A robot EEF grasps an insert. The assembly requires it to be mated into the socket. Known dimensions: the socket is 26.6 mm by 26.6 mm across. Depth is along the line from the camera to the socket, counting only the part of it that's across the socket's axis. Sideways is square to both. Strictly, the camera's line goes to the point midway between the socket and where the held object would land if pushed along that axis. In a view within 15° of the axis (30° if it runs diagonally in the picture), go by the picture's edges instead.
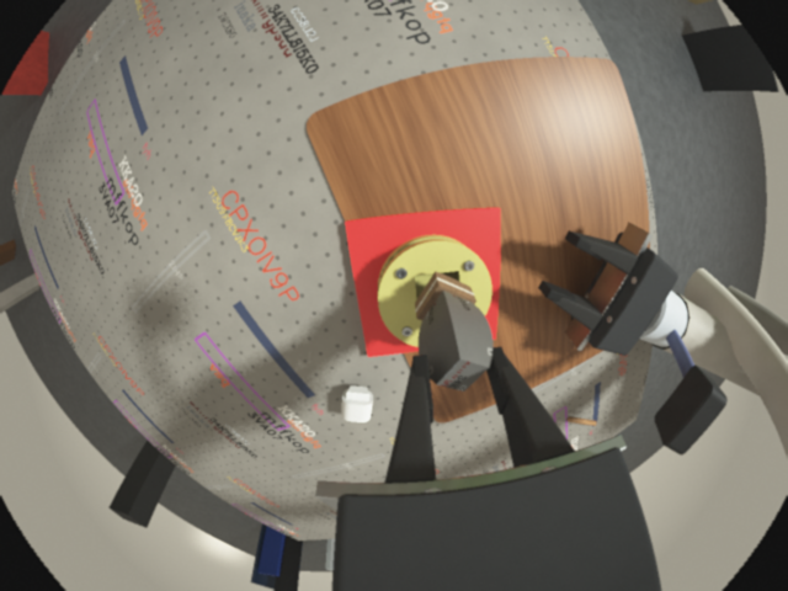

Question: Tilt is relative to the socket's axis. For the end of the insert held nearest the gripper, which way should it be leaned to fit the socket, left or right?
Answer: right

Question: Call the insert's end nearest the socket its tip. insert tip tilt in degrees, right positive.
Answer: 9

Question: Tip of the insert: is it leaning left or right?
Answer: Right.

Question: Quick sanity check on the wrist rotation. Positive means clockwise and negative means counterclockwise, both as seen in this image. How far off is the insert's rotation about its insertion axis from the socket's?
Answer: 31°

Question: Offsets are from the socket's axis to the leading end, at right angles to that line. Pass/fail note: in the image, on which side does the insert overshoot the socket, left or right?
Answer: Right

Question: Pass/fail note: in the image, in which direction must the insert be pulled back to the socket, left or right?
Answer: Left

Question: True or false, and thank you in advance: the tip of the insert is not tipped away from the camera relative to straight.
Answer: True

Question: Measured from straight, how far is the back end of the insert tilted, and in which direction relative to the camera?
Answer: 9°, away from the camera

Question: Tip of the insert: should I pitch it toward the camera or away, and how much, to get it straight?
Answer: Away, 9°

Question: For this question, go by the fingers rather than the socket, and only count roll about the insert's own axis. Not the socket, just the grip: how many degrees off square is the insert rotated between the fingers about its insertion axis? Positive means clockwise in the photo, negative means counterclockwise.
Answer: 31°

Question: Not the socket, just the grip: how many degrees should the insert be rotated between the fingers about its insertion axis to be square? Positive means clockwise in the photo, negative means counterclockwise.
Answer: -31°

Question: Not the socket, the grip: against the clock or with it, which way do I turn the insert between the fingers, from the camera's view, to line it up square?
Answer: against
